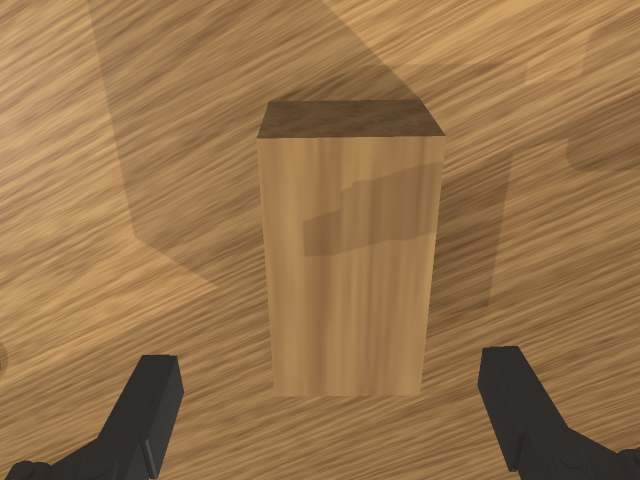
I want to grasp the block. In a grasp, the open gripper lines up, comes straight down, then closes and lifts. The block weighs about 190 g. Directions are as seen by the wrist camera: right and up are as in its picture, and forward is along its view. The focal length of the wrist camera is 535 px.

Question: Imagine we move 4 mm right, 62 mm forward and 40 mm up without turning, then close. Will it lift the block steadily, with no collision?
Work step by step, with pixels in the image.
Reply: Open fingertips: [233, 229] and [442, 223]
Their height above the table: 27 mm
Way in: clear.
The fingers overlap it by 21 mm from their tips.
Width at the pads: 59 mm
Once gripped, the pads press on it head-on.
Weight: about 190 g
Center of mass: [346, 251], 13 mm horizontally from the middle of where it's gripped
The pads can hold that.
Answer: Yes.

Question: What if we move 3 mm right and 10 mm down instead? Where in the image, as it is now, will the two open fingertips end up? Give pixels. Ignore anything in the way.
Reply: [193, 408] and [491, 401]

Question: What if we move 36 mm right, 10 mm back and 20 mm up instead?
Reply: [310, 305] and [631, 297]

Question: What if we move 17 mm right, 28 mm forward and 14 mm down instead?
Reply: [256, 393] and [506, 388]

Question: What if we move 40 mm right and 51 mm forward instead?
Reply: [326, 338] and [547, 333]

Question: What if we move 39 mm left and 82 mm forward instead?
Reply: [140, 325] and [330, 320]

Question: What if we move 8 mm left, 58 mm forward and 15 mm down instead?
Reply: [199, 374] and [413, 369]
